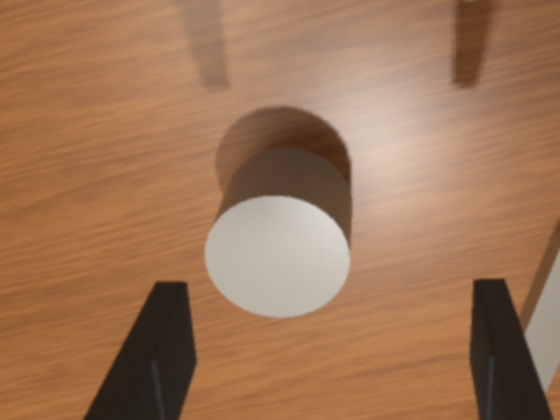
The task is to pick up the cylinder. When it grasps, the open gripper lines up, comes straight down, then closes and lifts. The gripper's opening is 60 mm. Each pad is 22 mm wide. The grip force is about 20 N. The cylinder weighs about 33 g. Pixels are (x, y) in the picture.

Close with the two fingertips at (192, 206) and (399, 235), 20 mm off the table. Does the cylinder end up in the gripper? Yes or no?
Yes
